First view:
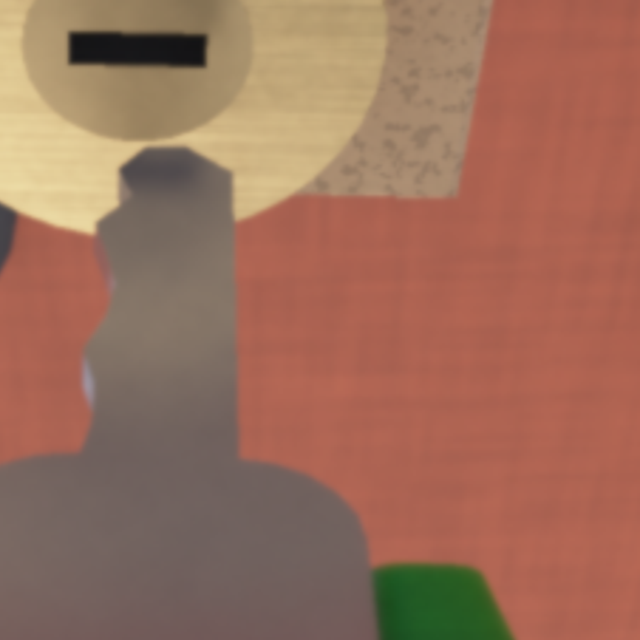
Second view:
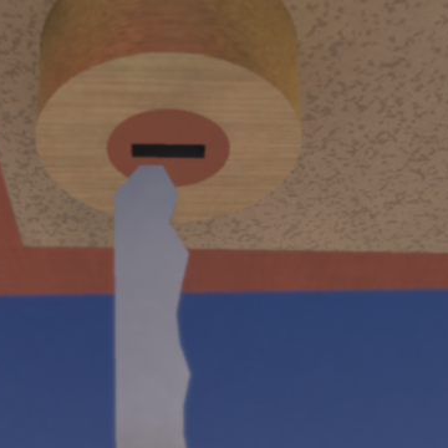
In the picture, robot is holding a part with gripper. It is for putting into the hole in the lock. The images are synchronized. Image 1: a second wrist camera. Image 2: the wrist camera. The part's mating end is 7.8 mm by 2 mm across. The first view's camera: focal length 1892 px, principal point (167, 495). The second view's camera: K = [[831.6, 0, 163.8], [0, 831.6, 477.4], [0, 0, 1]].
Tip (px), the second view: (151, 169)
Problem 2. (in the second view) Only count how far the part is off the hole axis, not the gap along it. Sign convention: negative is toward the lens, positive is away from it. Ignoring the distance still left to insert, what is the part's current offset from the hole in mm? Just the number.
-4
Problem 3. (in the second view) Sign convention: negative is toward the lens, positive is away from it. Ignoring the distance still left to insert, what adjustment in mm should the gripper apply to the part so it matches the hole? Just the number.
4
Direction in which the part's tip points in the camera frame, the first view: [0.02, -0.61, 0.79]
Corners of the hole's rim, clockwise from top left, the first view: (67, 30), (208, 33), (206, 67), (68, 64)
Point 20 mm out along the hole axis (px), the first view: (133, 278)
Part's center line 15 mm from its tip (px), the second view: (152, 309)
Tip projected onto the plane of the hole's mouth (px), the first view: (166, 105)
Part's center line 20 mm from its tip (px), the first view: (158, 346)
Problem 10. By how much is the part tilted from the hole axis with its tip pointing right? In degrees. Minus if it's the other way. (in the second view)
-1
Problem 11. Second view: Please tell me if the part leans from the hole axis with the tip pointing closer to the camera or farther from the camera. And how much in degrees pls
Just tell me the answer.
11 degrees closer
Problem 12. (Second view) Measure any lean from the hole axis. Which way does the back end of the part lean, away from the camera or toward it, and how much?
Away from the camera, 11 degrees.
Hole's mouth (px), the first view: (137, 49)
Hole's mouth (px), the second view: (168, 150)
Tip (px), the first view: (166, 161)
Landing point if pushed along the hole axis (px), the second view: (152, 126)
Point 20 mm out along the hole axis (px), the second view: (166, 314)
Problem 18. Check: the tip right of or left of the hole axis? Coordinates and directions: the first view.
Right
